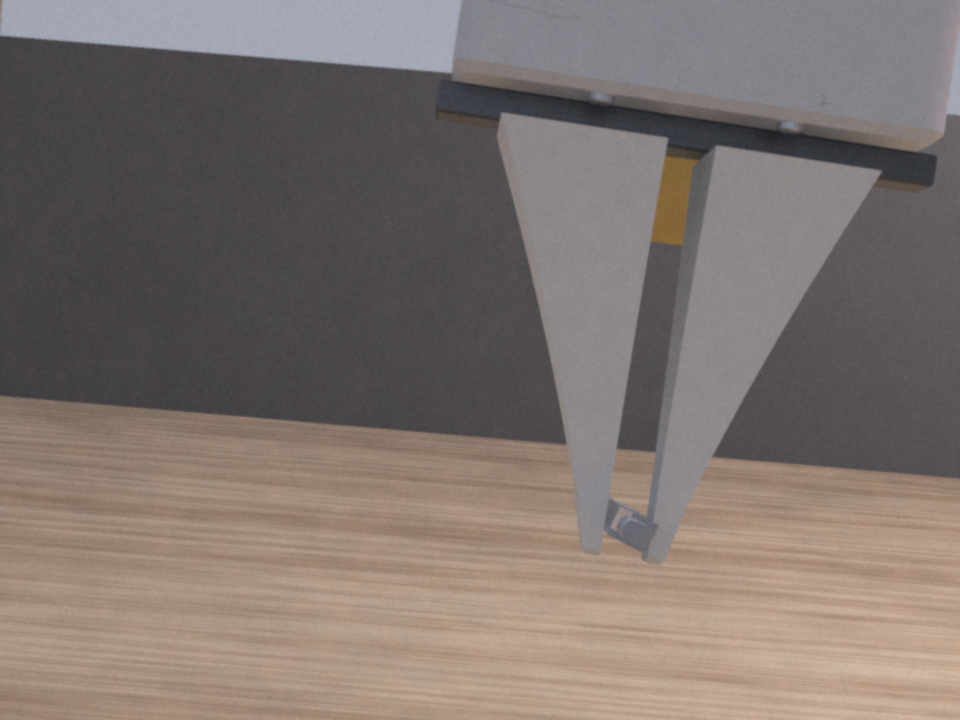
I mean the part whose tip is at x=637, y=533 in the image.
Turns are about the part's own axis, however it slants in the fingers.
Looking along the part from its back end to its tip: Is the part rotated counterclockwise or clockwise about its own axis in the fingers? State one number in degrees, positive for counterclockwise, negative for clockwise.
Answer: 18.2
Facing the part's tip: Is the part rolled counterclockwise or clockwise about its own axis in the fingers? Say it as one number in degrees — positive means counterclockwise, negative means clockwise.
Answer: -18.2
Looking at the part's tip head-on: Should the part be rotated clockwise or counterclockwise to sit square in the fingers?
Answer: Counterclockwise
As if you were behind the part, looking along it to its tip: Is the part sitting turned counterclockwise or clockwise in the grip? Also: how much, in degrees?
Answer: Counterclockwise, 18.2°
